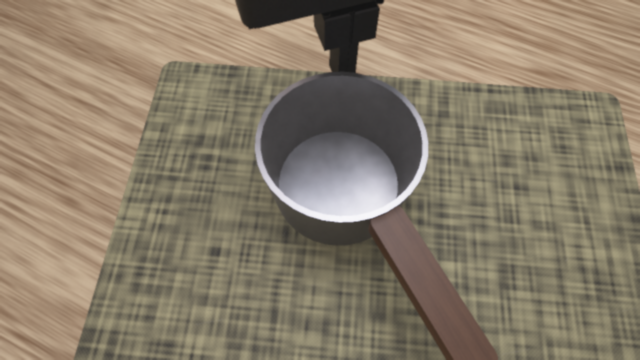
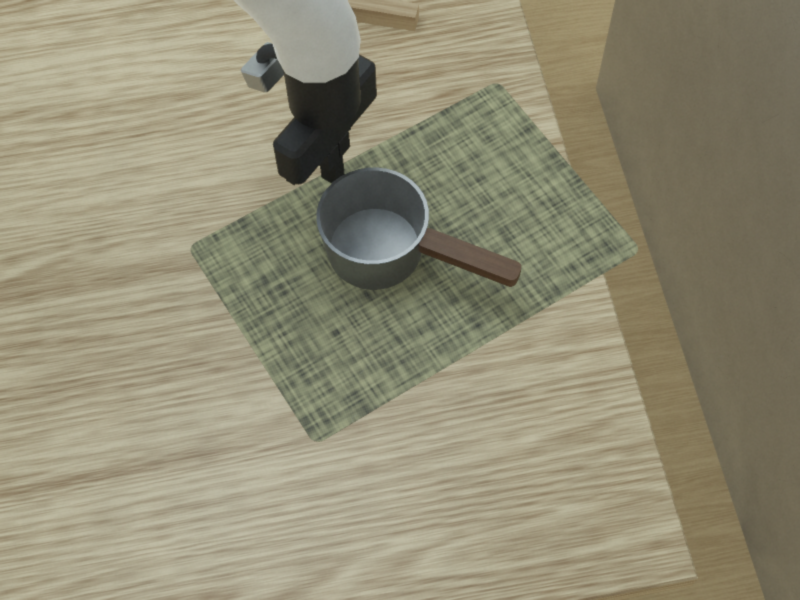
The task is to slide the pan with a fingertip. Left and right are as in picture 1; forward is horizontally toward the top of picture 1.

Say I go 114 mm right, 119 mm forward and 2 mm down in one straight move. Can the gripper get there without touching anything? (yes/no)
yes
